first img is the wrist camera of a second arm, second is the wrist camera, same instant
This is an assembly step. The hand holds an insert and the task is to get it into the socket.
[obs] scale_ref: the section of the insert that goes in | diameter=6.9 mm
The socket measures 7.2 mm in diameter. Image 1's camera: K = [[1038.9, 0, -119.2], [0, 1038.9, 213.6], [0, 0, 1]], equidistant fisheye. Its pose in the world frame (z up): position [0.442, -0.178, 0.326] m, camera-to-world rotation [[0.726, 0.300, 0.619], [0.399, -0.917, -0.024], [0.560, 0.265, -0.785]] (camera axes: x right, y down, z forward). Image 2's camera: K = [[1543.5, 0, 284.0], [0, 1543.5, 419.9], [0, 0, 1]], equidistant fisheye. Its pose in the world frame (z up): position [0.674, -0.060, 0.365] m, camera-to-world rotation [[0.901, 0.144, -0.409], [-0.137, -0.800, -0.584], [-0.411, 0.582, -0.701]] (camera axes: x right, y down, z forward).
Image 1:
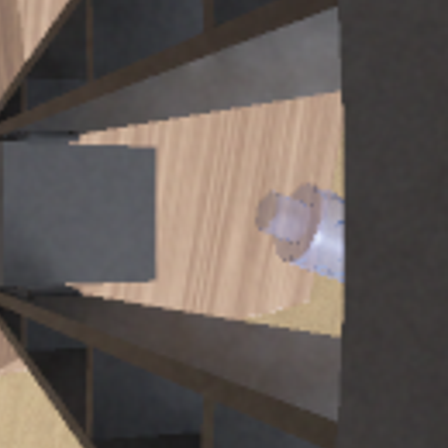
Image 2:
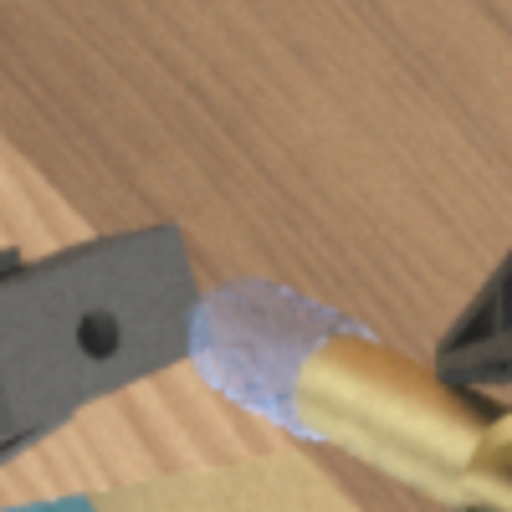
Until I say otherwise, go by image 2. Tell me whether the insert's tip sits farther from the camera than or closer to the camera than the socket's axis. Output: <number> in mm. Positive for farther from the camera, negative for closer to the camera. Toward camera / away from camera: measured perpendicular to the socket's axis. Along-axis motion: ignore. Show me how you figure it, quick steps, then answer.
Image 2: tip at [210, 317], socket at [99, 334]
Image 1: tip at [266, 211], socket at [98, 222]
Let g be the gap along the axis, d the offset away from image 2's camera, and s the offset downward in image 2
s ≈ -0.8 mm
In image 2 it looks 13.3 mm out along the axis: 0.53 g + 0.84 d = 13.3
In image 1 it looks 28.2 mm out along the axis: 0.86 g - 0.49 d + 0.13 s = 28.2
Solving: g = 30.8 mm, d = -3.6 mm
=> -3.6
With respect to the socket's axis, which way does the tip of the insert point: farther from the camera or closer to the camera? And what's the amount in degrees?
Farther, 4°
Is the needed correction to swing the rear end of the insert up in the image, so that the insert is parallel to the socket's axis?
Yes
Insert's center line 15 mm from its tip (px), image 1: [336, 237]
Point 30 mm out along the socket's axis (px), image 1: [250, 221]
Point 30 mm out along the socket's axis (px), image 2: [232, 322]
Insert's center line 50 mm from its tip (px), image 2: [493, 463]
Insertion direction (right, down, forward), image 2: [-0.63, 0.00, 0.78]
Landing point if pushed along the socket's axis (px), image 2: [75, 330]
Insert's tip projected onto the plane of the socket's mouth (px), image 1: [109, 210]
